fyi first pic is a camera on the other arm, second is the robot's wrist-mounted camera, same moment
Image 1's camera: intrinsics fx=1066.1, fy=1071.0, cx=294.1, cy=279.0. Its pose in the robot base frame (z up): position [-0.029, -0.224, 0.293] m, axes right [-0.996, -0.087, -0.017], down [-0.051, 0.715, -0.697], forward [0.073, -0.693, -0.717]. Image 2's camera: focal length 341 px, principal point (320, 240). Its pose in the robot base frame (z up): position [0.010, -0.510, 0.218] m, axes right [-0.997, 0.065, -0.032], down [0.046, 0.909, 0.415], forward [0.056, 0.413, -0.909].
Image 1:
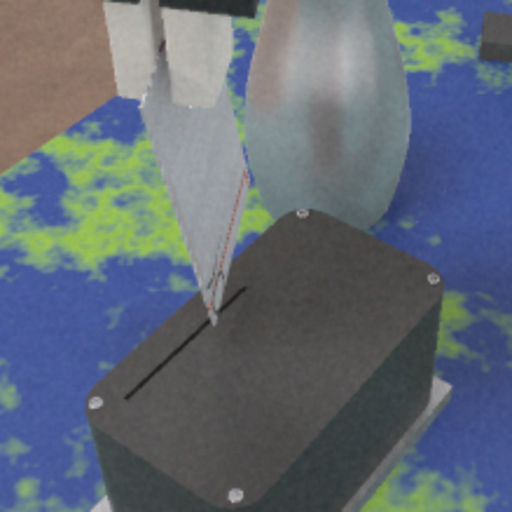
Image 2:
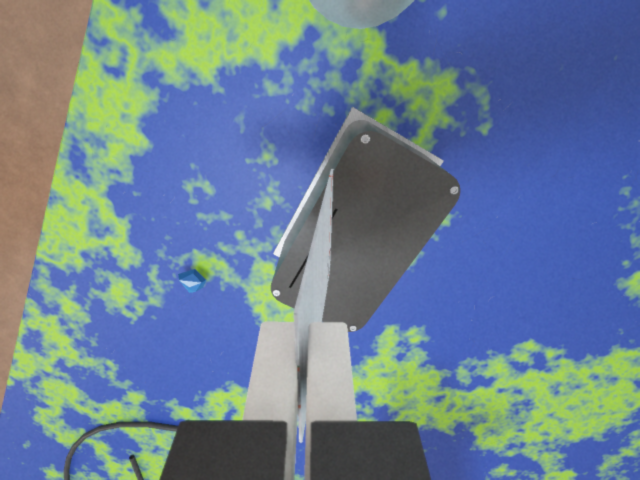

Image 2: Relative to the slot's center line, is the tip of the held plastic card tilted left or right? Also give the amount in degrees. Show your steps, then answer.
Tip at (330, 223)
50 mm back along its center line: (316, 295)
If it were straight, that would be at (330, 278)
The difference has a component of 11.9 px left
At about 2.93 px/mm, that's 11.9 / 2.93 = 4.1 mm
Its back end leans asin(4.1 / 50) = 5° that way, so its tip points right
=> 5° right
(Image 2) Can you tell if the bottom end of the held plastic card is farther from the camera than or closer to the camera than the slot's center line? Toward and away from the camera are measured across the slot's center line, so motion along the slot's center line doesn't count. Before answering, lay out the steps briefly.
Image 2: tip at (330, 223), slot at (311, 250)
Image 1: tip at (232, 250), slot at (188, 340)
Let g be the gap along the axis, d the offset away from image 2's camera, and s the offset to the right in image 2
s ≈ 8.4 mm
In image 2 it looks -13.6 mm out along the axis: 0.45 g + 0.89 d - 0.05 s = -13.6
In image 1 it looks 24.8 mm out along the axis: 0.66 g - 0.69 d - 0.29 s = 24.8
Solving: g = 16.9 mm, d = -23.3 mm
=> Closer
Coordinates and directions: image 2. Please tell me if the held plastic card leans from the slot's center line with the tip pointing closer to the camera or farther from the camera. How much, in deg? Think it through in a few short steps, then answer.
If it were straight, the held plastic card would be seen about 22° from end-on
It's seen about 30° from end-on
Its back end leans 30 - 22 = 8° farther from the camera, so its tip points closer to the camera
=> 8° closer
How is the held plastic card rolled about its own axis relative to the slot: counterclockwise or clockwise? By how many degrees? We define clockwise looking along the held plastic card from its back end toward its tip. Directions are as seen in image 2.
27° counterclockwise
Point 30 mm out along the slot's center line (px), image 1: (178, 269)
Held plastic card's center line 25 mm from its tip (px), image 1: (216, 195)
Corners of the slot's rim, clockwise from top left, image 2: (334, 209), (337, 210), (291, 287), (289, 286)
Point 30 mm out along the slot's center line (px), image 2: (308, 279)
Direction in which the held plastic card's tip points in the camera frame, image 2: [0.12, -0.54, 0.83]
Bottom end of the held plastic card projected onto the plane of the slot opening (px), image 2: (330, 211)
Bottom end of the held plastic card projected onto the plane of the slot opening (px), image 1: (235, 289)
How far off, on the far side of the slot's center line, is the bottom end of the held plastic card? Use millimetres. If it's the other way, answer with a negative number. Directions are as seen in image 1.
+18.9
